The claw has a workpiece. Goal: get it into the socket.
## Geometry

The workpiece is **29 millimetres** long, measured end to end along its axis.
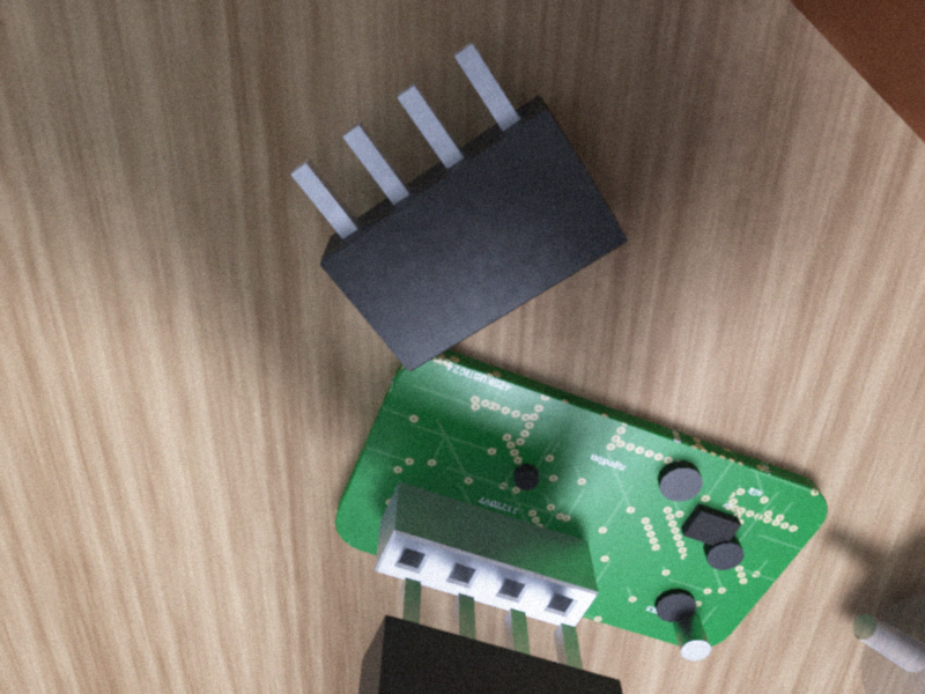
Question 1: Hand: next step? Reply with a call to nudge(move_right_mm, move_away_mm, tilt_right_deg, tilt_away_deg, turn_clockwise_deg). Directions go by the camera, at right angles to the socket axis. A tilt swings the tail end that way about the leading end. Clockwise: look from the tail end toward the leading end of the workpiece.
nudge(-0.1, -0.1, 0, 0, 0)
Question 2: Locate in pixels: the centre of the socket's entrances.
(487, 583)
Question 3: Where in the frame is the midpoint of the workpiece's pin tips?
(489, 607)
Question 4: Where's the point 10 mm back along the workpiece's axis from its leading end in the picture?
(492, 667)
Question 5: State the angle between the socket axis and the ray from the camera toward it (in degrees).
46°
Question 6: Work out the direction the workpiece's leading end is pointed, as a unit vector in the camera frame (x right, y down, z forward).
[-0.01, -0.48, 0.88]
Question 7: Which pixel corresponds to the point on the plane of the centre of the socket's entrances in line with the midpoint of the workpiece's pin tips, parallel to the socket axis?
(488, 584)
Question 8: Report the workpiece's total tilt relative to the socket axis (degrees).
0°
